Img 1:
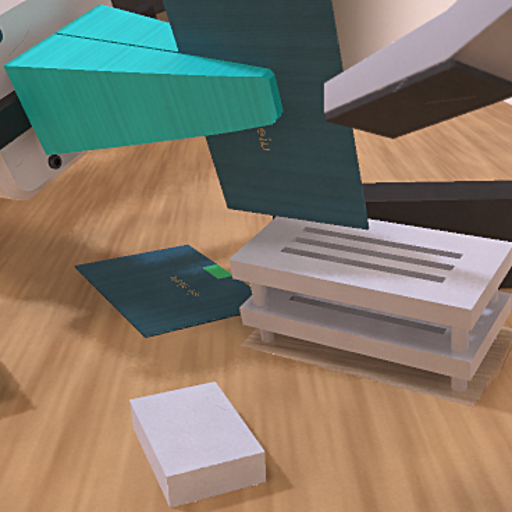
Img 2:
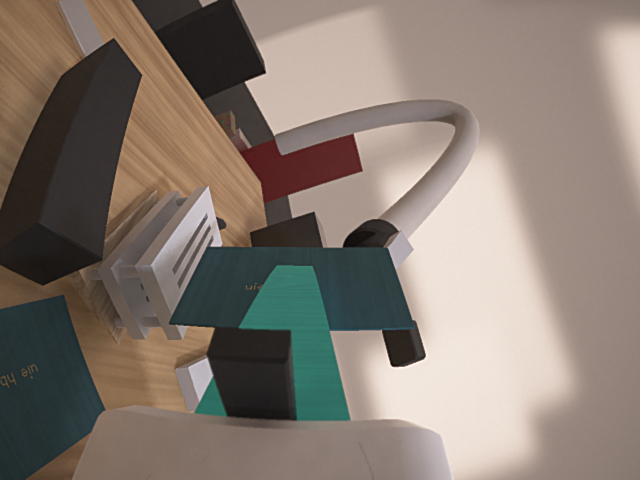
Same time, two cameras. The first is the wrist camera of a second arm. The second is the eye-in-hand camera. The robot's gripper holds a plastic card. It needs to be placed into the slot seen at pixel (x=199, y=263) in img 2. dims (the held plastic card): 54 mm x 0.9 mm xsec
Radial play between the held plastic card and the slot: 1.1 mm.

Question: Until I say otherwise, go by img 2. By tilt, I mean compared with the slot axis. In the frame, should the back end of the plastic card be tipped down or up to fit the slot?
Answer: up
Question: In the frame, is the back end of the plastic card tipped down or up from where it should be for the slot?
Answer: down
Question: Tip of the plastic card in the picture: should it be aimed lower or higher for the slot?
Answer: lower
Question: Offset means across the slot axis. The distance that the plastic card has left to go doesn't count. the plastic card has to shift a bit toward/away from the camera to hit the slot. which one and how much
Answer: away, 28 mm
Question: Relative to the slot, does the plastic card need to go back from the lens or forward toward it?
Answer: Back from the lens, 28 mm.
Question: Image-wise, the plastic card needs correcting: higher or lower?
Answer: Higher
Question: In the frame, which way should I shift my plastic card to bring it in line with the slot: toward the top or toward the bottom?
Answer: top
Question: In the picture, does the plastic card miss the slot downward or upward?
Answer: It misses downward in the picture.
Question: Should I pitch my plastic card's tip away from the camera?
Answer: Yes.
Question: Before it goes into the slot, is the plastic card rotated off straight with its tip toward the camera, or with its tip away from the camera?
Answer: It's rotated with its tip toward the camera.
